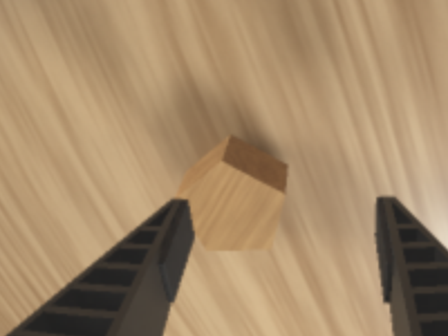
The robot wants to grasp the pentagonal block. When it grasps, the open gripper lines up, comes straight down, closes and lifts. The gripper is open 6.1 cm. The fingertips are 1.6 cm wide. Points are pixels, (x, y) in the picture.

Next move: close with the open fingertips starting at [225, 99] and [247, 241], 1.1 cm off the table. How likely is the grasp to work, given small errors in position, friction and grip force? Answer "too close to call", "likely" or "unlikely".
likely
